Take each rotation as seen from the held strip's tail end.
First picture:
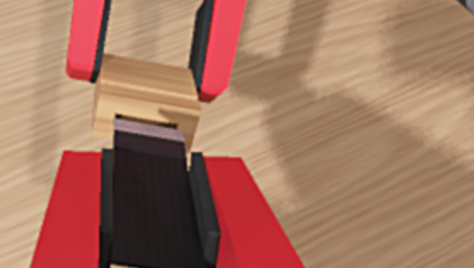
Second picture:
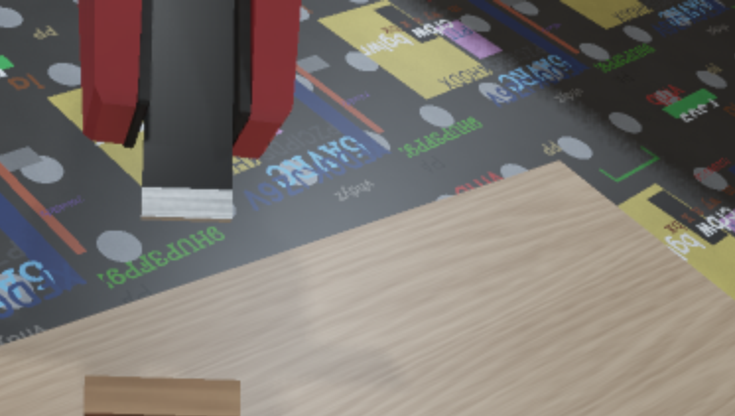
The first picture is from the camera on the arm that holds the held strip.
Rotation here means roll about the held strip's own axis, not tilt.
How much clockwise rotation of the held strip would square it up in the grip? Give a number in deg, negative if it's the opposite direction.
-8
